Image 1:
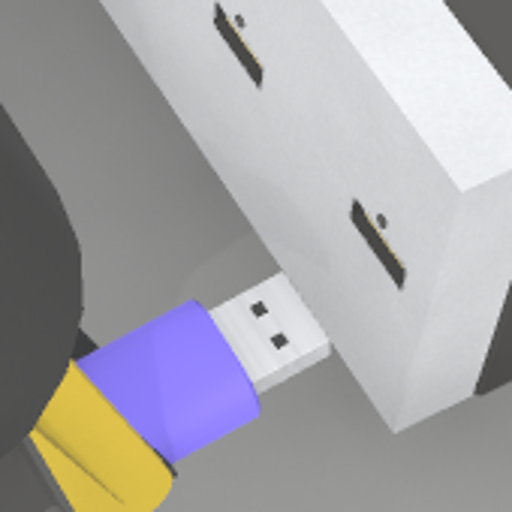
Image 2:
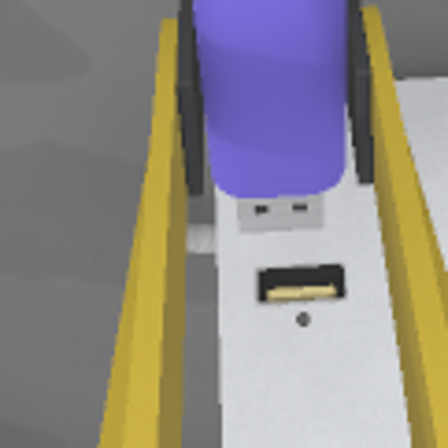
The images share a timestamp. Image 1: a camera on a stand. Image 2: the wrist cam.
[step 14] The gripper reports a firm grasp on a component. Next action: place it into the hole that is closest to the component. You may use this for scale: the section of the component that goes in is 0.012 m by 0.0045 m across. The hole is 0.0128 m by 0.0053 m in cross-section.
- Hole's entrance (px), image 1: [377, 243]
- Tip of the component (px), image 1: [307, 312]
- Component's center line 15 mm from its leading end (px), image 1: [208, 366]
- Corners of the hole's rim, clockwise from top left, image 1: [354, 196], [406, 269], [401, 291], [350, 218]
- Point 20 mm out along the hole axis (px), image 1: [245, 305]
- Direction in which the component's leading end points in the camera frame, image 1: [0.87, -0.48, 0.11]
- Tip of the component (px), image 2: [281, 218]
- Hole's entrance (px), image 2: [300, 283]
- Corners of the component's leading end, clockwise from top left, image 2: [238, 207], [322, 202], [324, 229], [239, 234]
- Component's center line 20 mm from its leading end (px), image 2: [276, 131]
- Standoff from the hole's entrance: 11.5 mm
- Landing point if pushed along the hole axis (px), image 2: [283, 252]
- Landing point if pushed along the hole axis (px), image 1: [382, 276]

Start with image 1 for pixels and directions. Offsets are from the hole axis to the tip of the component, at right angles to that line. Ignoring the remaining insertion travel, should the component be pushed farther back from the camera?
No.

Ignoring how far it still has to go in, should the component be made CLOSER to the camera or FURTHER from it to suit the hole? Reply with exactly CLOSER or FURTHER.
CLOSER

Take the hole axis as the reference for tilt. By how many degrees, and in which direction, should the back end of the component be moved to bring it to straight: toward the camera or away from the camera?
7.7°, toward the camera

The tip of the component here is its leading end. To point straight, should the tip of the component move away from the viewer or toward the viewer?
away

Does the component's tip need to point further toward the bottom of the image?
Yes

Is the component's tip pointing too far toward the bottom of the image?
No

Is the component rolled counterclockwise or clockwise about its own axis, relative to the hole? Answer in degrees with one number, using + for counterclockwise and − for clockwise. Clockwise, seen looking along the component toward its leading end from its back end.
0.0

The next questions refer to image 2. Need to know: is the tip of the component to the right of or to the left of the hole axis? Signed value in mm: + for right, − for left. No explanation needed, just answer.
-2.3

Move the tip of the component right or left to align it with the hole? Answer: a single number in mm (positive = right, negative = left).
2.3
